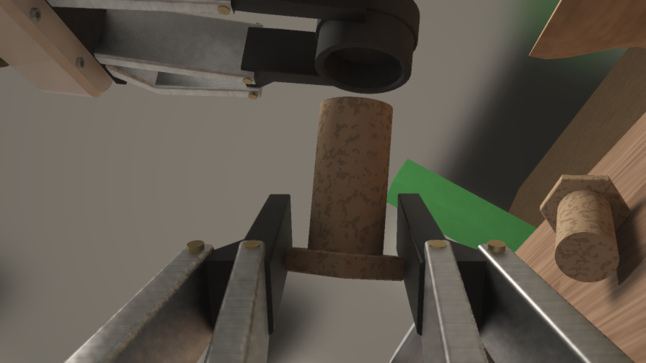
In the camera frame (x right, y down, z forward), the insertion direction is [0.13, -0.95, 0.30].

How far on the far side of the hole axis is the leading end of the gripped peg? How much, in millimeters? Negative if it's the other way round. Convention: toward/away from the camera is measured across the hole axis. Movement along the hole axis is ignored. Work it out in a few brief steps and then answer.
Tip at x=356, y=107, hole at x=362, y=71
Gap along the axis ≈ 20.6 mm
Pushed straight in, it lands at x=362, y=57
Its miss has a component of 13.2 px toward the camera
Scale that way ≈ 1.38 px/mm
Offset = 13.2 / 1.38 = 9.6 mm
Answer: -9.6
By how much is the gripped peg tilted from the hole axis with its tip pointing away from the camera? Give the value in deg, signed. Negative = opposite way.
-11
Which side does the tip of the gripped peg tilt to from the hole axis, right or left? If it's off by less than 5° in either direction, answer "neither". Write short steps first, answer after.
Tip at x=356, y=107
50 mm back along its center line: x=345, y=246
If it were straight, that would be at x=339, y=243
The difference has a component of 6.0 px right
At about 2.94 px/mm, that's 6.0 / 2.94 = 2.0 mm
Its back end leans asin(2.0 / 50) = 2° that way, so its tip points left
Answer: neither
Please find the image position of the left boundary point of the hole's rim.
x=323, y=66
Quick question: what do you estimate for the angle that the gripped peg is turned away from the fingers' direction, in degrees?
65°
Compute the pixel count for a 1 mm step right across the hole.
2.6
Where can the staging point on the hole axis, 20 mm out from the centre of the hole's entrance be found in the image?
x=356, y=117
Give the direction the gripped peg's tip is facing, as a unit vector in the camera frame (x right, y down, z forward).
[0.08, -0.99, 0.12]
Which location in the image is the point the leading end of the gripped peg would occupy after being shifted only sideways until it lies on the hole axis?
x=356, y=118
